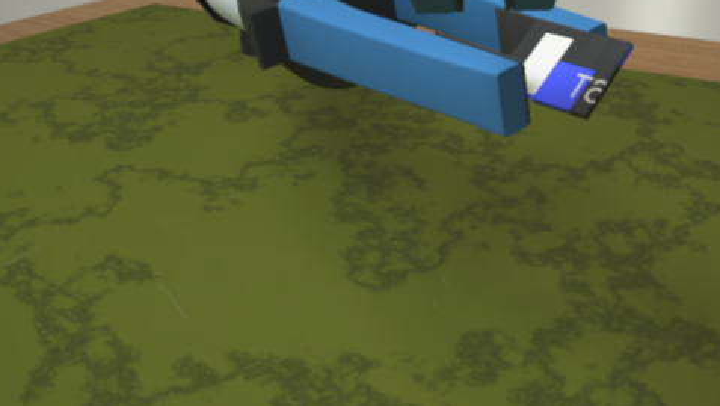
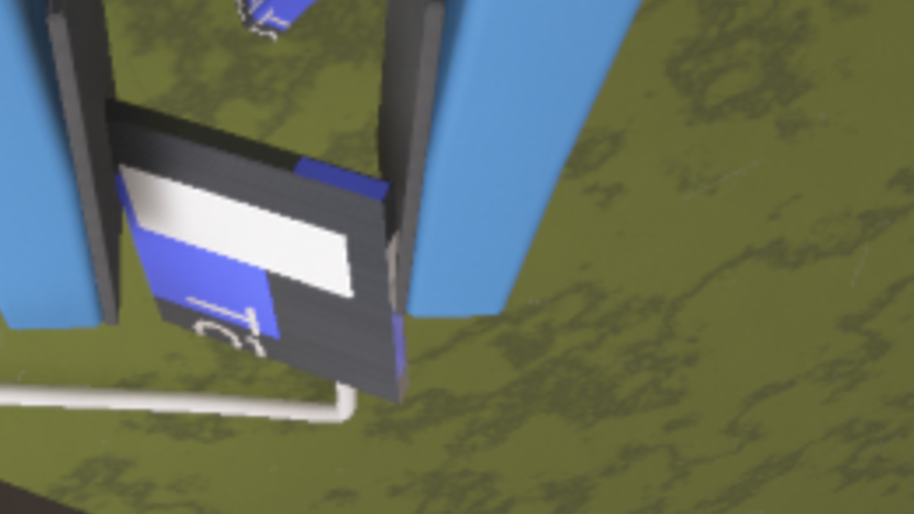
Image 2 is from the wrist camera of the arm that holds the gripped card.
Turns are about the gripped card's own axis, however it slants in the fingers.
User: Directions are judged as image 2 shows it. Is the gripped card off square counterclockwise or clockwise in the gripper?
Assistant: Clockwise
